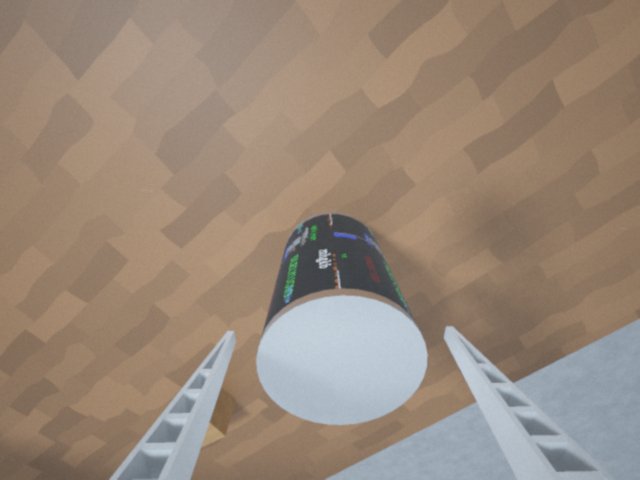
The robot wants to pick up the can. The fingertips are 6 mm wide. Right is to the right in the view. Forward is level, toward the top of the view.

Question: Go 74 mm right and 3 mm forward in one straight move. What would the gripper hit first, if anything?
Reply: The can
